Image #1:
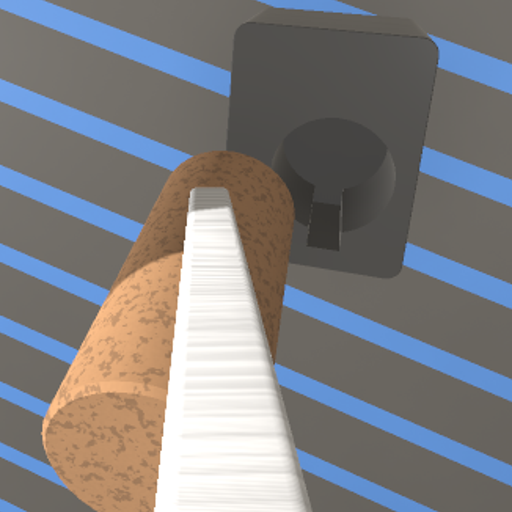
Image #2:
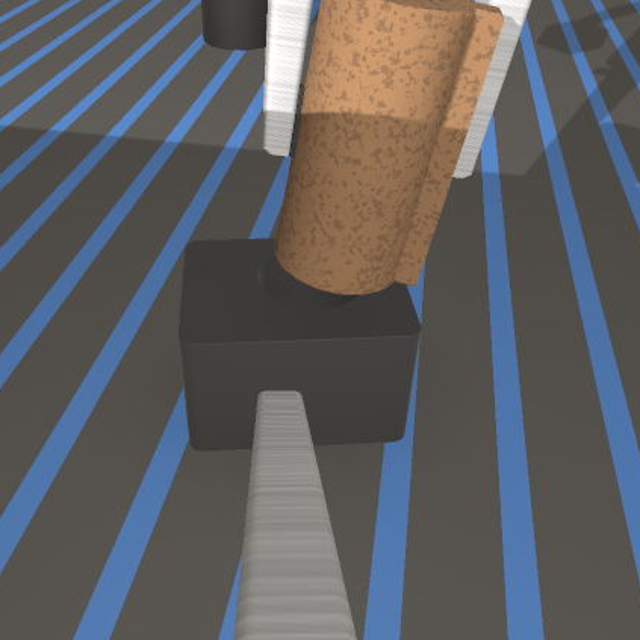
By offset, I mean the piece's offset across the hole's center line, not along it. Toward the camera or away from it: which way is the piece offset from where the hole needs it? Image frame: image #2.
Toward

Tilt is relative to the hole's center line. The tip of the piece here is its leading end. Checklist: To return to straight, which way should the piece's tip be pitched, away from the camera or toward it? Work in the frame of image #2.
The tip should be pitched 2.8° away from the camera.

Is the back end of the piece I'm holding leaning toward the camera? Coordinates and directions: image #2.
No.

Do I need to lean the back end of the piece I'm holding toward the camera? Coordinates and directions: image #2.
Yes.

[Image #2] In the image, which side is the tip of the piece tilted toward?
Left

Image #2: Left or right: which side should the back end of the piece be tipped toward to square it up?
Left

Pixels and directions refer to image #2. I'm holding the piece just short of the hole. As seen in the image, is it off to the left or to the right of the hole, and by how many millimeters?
To the right, 7.3 mm

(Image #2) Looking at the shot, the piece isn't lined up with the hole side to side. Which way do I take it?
Left

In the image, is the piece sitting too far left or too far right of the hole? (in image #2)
Right

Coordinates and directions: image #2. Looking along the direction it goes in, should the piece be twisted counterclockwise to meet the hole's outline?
Yes.

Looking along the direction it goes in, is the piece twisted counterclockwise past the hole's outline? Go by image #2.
No.

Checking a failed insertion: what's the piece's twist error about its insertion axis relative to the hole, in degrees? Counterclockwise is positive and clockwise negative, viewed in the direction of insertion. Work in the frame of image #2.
-15.2°
